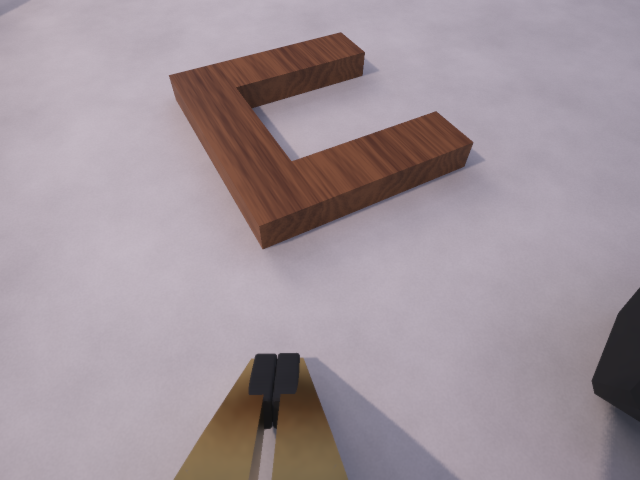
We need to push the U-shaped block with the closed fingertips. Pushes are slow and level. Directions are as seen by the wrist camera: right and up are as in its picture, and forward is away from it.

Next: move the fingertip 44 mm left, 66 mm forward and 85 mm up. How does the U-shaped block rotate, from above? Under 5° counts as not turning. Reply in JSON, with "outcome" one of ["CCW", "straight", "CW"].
{"outcome": "straight"}
